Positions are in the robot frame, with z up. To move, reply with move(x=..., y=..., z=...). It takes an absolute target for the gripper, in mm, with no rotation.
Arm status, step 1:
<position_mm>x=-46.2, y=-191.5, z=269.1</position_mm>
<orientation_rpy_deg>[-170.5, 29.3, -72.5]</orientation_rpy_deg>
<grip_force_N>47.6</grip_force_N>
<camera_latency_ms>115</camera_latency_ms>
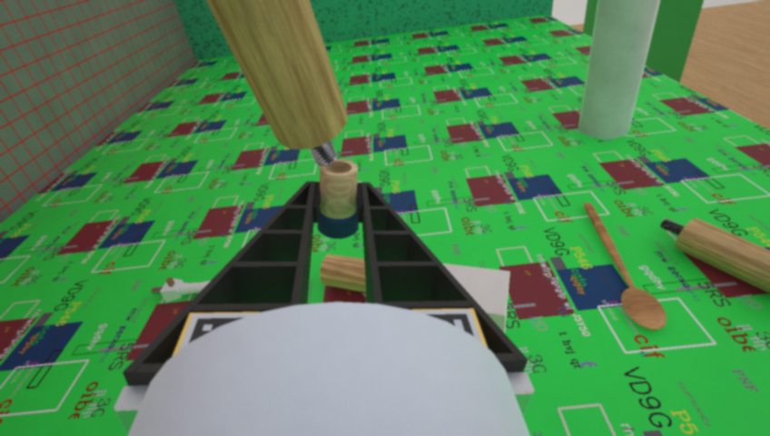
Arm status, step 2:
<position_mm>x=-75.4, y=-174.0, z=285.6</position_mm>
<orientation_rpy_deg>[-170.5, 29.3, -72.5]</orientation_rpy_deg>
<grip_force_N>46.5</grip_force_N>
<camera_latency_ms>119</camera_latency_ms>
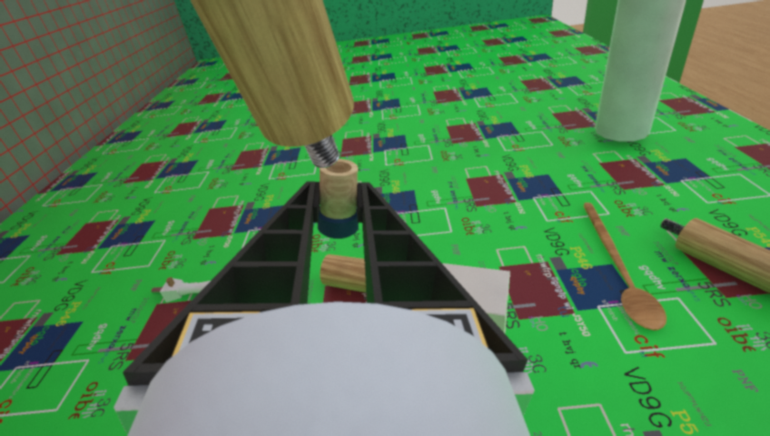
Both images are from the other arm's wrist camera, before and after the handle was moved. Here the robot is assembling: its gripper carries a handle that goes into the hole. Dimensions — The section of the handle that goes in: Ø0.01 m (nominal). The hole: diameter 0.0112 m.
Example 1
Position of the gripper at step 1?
x=-46.2, y=-191.5, z=269.1
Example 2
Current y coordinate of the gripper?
-174.0 mm
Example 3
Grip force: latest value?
46.5 N
